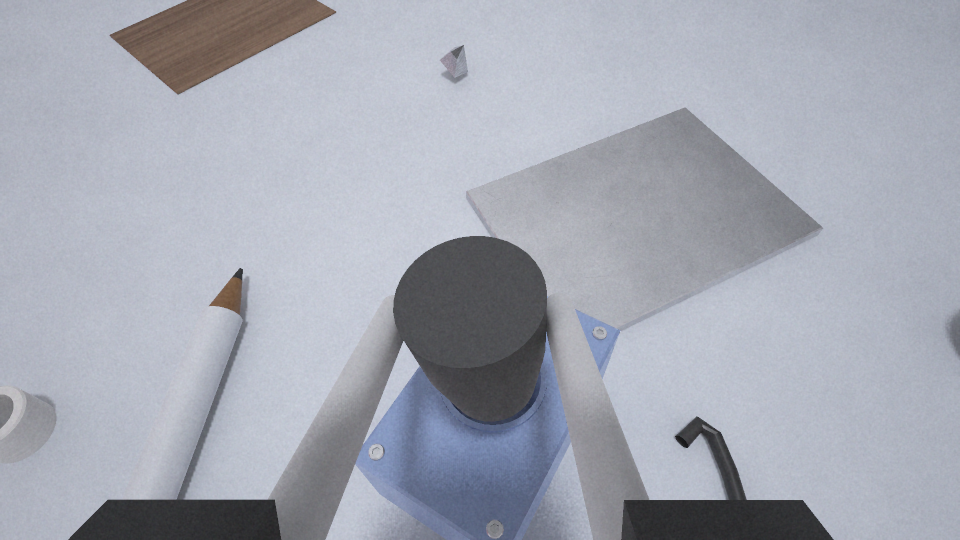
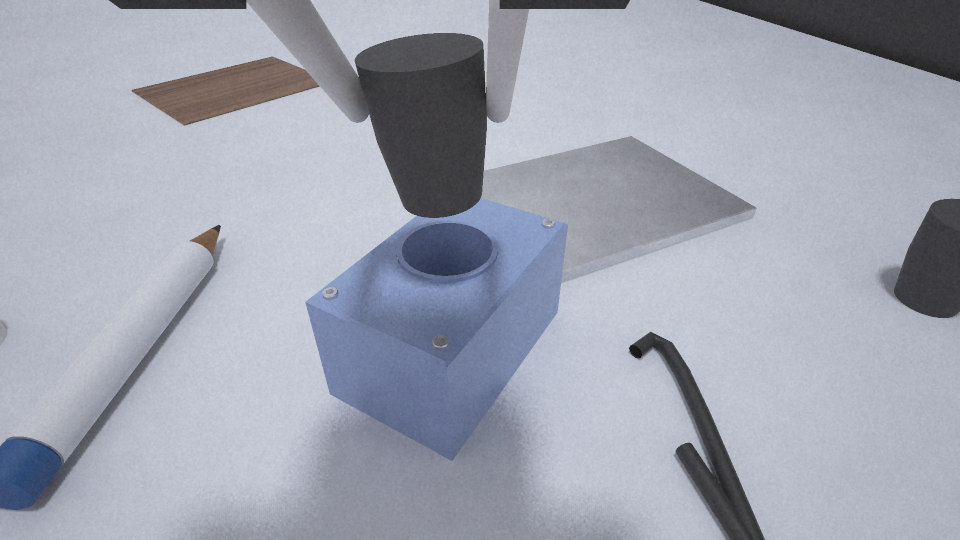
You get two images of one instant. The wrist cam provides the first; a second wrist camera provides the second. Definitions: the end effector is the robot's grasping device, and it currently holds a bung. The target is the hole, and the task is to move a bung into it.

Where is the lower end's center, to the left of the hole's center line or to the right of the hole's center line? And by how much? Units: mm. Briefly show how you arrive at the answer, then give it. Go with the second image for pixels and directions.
Lower end at [442, 196], hole at [447, 247]
Gap along the axis ≈ 26.8 mm
Pushed straight in, it lands at [445, 269]
Its miss has a component of 2.6 px to the left
Scale that way ≈ 3.04 px/mm
Offset = 2.6 / 3.04 = 0.9 mm
So: left, 0.9 mm
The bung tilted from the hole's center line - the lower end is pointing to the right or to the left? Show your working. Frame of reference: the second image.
Lower end at [442, 196]
30 mm back along its center line: [425, 93]
If it were straight, that would be at [437, 93]
The difference has a component of 11.2 px to the left
At about 3.93 px/mm, that's 11.2 / 3.93 = 2.8 mm
Its tail end leans asin(2.8 / 30) = 5° that way, so its lower end points to the right
So: right
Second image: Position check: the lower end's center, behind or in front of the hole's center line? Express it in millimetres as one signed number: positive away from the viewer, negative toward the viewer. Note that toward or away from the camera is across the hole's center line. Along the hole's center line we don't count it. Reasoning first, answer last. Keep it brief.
The second image: lower end at [442, 196], hole at [447, 247]
The first image: lower end at [491, 378], hole at [492, 377]
Let g be the gap along the axis, d the offset away from the second image's camera, and s the offset to the right in the second image
s ≈ -0.9 mm
In the second image it looks 14.9 mm out along the axis: 0.81 g + 0.58 d = 14.9
In the first image it looks -0.3 mm out along the axis: 0.4 g + 0.91 d + 0.04 s = -0.3
Solving: g = 27.1 mm, d = -12.2 mm
So: -12.2
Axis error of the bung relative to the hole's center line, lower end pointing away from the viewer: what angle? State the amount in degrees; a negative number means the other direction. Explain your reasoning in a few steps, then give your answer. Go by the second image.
If it were straight, the bung would be seen about 60° from end-on
It's seen about 61° from end-on
Its tail end leans 61 - 60 = 1° away from the viewer, so its lower end points toward the viewer
So: -1
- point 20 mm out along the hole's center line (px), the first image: [491, 349]
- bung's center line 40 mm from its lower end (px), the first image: [469, 298]
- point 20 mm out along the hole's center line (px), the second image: [445, 195]
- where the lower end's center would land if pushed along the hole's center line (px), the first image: [493, 414]
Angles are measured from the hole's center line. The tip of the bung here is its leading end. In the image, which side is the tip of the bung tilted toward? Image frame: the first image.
Right
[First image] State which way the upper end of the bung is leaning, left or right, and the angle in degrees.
Left, 5 degrees
